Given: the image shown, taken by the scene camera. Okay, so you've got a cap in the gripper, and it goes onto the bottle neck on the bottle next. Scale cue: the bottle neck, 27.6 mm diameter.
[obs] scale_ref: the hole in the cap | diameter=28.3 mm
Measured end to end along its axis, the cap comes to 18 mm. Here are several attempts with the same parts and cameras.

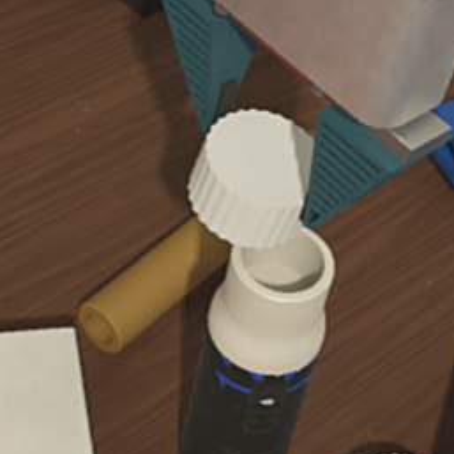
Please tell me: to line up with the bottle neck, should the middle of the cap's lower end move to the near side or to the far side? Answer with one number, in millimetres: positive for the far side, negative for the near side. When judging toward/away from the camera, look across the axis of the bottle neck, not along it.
-12

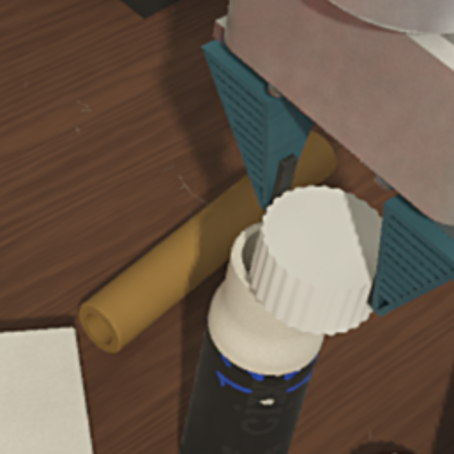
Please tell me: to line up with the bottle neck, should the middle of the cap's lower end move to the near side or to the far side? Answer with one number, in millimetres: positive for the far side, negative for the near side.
13

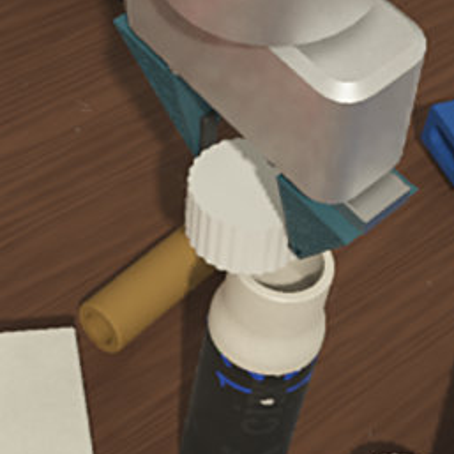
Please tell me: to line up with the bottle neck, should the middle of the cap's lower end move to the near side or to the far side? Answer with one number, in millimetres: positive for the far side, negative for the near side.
-6

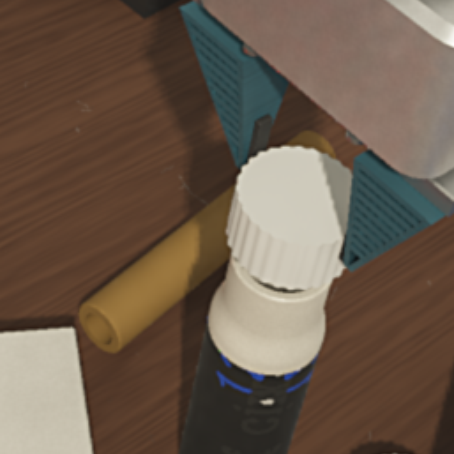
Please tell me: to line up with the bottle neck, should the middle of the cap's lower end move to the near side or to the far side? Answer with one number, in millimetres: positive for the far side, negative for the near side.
2

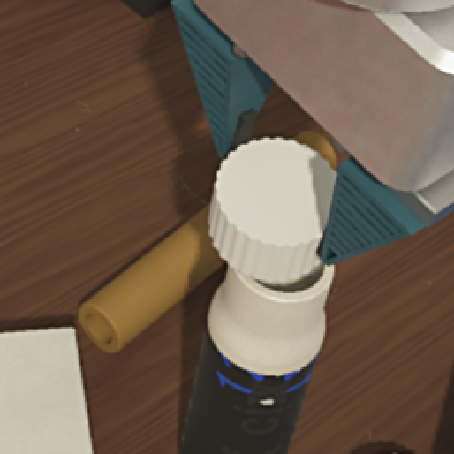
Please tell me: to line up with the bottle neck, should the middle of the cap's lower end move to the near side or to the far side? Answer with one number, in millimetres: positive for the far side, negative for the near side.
-3

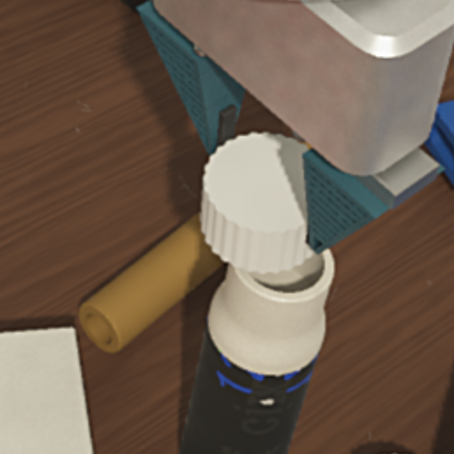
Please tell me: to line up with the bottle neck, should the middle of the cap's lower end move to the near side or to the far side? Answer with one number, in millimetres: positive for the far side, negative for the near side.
-5

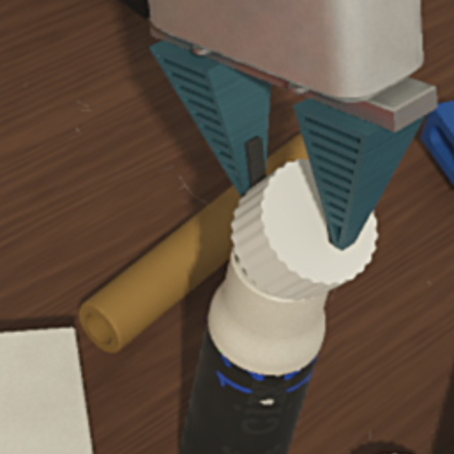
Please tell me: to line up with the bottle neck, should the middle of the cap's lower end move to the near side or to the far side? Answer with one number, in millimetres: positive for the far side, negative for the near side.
0

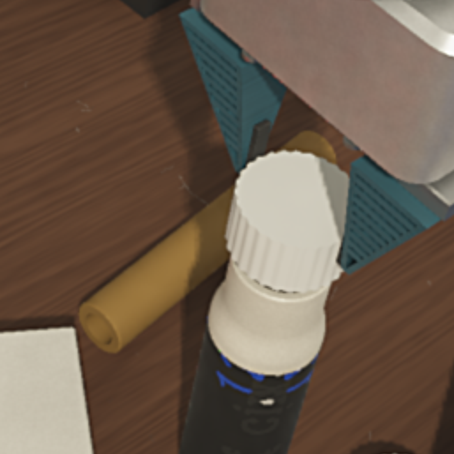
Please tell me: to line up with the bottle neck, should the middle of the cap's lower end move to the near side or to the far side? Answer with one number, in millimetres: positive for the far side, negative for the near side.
0
